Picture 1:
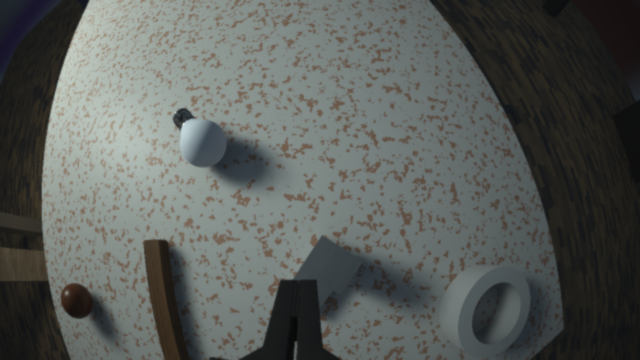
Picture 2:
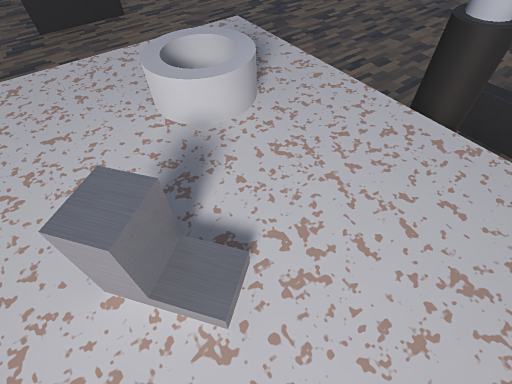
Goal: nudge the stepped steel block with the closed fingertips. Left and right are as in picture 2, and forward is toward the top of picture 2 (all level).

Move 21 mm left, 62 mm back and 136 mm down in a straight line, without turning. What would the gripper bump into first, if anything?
Nothing
